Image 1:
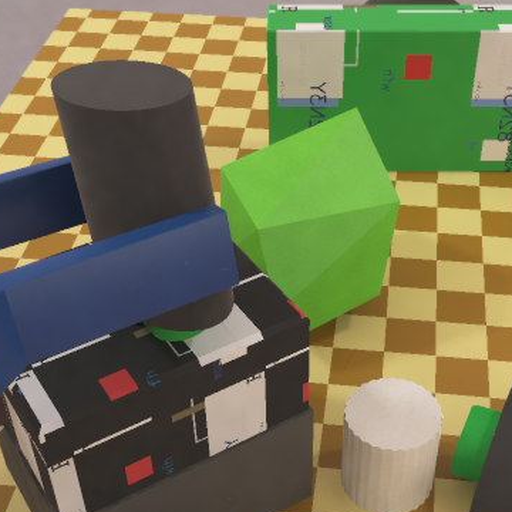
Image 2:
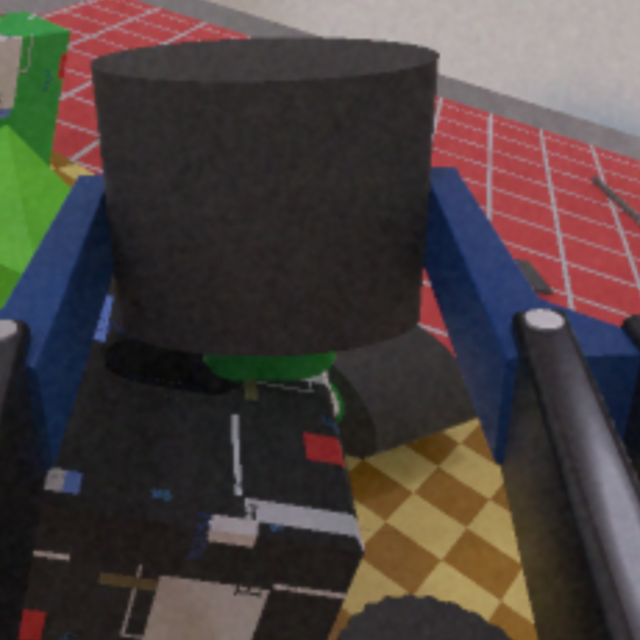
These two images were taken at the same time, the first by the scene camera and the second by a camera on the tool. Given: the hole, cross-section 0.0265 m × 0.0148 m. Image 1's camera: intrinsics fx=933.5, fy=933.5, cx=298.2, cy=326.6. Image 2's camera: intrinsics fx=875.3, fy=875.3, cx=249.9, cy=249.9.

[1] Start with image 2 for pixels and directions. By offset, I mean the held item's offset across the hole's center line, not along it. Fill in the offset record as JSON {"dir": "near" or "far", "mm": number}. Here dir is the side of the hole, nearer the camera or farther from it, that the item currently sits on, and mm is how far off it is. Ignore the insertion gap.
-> {"dir": "far", "mm": 5.2}
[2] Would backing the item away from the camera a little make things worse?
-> Yes
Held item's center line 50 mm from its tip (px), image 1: [128, 128]
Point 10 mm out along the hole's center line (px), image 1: [131, 262]
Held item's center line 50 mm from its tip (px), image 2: [265, 117]
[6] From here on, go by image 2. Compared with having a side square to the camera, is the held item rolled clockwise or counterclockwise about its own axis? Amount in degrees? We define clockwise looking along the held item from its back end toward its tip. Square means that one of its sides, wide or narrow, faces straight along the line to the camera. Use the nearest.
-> 0°
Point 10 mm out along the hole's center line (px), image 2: [183, 320]
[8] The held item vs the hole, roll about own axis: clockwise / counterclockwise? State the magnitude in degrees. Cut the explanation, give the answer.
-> Clockwise, 3°
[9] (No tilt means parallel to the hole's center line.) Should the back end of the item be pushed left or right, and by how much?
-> Right, 16°
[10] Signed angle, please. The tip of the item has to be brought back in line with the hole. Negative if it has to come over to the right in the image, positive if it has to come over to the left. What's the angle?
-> 16°
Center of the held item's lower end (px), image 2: [270, 359]
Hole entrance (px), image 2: [172, 362]
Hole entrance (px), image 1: [135, 292]
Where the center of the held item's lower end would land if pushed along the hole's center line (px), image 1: [174, 329]
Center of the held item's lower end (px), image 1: [173, 319]
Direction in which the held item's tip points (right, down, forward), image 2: [0.03, 0.89, 0.46]
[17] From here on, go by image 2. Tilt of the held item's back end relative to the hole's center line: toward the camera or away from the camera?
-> Toward
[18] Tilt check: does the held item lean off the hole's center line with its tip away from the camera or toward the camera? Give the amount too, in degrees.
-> Away, 2°
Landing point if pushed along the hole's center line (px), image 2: [265, 373]
